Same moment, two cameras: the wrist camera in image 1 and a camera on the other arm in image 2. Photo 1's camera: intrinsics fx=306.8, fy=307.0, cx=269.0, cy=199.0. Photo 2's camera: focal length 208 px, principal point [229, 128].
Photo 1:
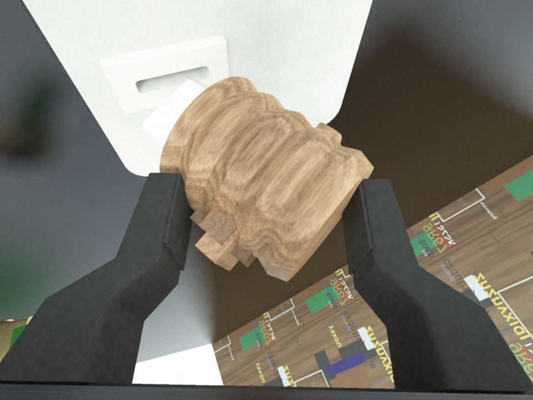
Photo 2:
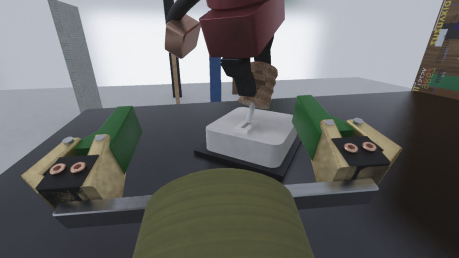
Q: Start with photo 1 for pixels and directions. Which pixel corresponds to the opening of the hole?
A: [173, 79]

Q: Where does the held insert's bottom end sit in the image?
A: [167, 104]

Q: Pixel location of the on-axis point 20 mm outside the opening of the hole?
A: [190, 122]

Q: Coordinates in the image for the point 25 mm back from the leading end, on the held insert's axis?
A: [224, 146]

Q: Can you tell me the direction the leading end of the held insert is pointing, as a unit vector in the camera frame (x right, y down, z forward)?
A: [-0.77, -0.58, 0.27]

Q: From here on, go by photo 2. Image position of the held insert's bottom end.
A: [248, 122]

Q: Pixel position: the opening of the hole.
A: [246, 124]

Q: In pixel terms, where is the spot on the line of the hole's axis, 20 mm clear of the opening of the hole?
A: [247, 108]

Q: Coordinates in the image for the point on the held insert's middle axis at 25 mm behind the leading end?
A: [254, 100]

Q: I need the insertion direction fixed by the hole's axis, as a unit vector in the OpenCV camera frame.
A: [-0.01, 0.92, 0.39]

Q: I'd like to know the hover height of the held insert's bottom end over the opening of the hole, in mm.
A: 5.6

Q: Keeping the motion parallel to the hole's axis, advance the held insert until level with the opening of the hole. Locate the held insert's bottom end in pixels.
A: [248, 126]

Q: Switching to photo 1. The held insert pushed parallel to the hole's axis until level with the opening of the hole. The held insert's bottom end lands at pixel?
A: [163, 93]

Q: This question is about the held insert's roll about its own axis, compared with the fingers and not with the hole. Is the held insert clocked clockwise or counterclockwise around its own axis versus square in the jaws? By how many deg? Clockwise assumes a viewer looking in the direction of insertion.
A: 10° counterclockwise

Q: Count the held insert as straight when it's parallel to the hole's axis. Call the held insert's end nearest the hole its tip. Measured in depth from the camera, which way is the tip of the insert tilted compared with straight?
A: Toward the camera

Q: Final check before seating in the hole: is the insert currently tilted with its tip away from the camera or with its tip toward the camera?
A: It is tilted with its tip 4° toward the camera.

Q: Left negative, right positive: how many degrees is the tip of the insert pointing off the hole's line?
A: -28°

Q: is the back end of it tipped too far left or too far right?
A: right

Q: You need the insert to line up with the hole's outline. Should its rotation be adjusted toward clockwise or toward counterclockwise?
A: It should be adjusted toward clockwise.

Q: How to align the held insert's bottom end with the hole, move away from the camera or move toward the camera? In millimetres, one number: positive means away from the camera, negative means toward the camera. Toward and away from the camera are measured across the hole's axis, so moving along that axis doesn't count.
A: -3.9

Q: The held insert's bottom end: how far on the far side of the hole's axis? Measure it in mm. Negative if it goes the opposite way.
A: 3.9
